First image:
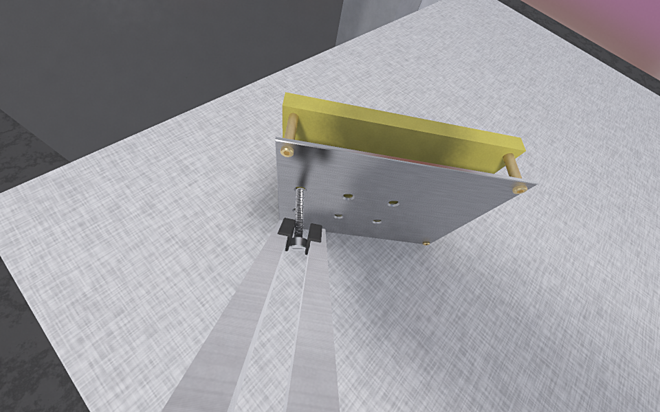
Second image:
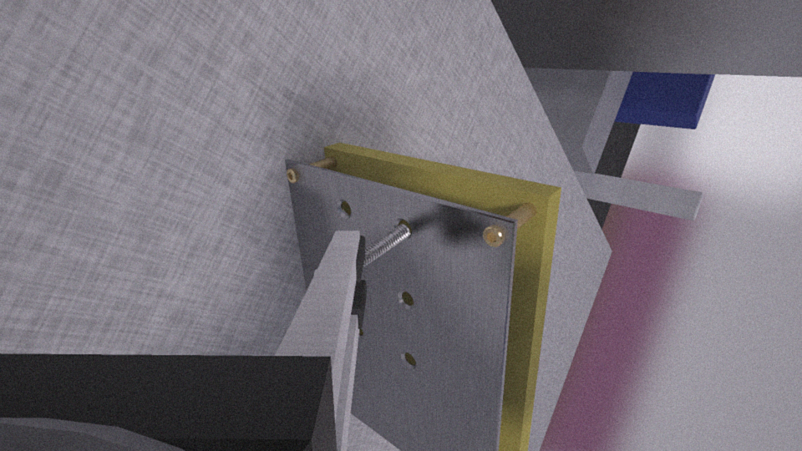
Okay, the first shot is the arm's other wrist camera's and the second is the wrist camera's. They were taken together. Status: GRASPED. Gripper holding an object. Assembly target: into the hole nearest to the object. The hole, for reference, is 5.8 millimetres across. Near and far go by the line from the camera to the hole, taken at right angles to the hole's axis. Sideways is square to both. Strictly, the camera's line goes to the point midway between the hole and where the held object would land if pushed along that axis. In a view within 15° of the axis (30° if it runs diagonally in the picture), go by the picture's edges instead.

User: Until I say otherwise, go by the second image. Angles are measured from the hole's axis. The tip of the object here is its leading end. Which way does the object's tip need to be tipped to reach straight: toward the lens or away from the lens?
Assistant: Away from the lens, by 4.0°.

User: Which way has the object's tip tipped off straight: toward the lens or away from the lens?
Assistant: Toward the lens, by 4.0°.

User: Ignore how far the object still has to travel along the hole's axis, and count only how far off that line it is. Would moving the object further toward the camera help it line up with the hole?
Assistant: No

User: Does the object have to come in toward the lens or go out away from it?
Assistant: out

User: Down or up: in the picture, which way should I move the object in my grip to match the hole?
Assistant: up

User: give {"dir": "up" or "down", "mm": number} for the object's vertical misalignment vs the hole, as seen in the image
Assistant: {"dir": "down", "mm": 1}

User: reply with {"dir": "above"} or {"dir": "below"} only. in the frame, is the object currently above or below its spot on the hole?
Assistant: {"dir": "below"}

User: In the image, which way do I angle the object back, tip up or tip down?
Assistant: Tip down

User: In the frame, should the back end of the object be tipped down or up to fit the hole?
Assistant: up
